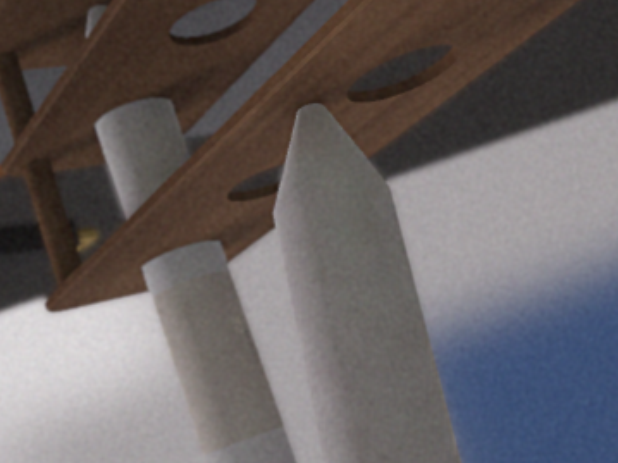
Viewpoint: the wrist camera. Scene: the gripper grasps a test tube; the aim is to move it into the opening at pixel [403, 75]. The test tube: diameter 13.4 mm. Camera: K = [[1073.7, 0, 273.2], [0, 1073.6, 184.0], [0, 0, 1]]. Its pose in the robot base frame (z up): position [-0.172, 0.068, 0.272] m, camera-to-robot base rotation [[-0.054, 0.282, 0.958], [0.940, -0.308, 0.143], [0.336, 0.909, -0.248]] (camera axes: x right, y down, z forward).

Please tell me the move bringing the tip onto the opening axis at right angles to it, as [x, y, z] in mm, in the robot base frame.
[-0.8, 11.6, 0.0]
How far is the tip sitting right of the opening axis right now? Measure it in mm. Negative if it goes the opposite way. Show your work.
Tip at (311, 111), opening at (403, 75)
Gap along the axis ≈ 0.6 mm
Pushed straight in, it lands at (309, 106)
Its miss has a component of 98.5 px left
Scale that way ≈ 8.66 px/mm
Offset = 98.5 / 8.66 = 11.4 mm
Final answer: -11.4
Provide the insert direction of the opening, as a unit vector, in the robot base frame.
[0.00, 0.00, -1.00]
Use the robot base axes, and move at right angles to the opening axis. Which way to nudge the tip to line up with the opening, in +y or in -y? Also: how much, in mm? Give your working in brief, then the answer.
Move right ≈ 11.4 mm, along [-0.25, 0.97, 0.00]
Move away from the camera ≈ 2.2 mm, along [0.97, 0.25, 0.00]
y: 11.4 × 0.97 + 2.2 × 0.25 = 11.6 mm
Final answer: +y, 11.6 mm
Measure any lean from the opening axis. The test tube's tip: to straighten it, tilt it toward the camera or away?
Toward, by 12°.
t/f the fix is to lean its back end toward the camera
false
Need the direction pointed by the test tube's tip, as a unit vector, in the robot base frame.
[0.18, 0.16, -0.97]
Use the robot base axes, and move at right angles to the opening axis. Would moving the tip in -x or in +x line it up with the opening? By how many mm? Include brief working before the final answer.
Move right ≈ 11.4 mm, along [-0.25, 0.97, 0.00]
Move away from the camera ≈ 2.2 mm, along [0.97, 0.25, 0.00]
x: 11.4 × -0.25 + 2.2 × 0.97 = -0.7 mm
Final answer: -x, 0.7 mm
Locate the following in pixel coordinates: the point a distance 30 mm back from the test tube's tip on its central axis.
(367, 358)
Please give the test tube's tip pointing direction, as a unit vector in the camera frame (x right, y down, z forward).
[-0.18, -0.88, 0.43]
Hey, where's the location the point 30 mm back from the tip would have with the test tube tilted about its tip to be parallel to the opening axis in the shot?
(406, 357)
